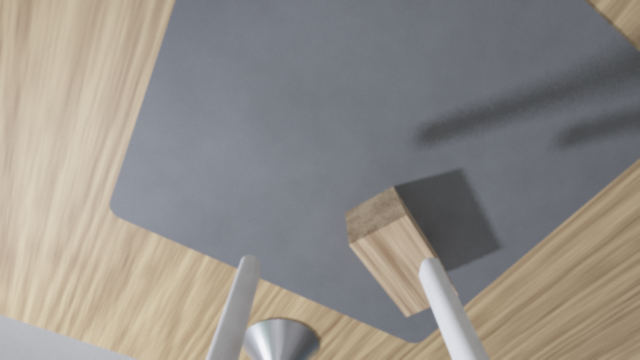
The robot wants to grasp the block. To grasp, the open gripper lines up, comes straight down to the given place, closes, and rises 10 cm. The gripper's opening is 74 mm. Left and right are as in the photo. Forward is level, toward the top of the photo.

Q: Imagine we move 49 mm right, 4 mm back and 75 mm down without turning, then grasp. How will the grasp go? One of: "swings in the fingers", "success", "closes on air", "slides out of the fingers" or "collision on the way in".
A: slides out of the fingers

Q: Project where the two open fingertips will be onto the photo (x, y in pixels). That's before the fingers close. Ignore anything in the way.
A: (351, 194) and (456, 195)

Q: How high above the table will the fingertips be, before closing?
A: 8 mm

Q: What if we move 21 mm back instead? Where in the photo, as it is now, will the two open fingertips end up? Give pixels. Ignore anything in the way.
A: (265, 296) and (413, 298)

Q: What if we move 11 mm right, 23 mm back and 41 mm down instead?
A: (294, 246) and (412, 247)
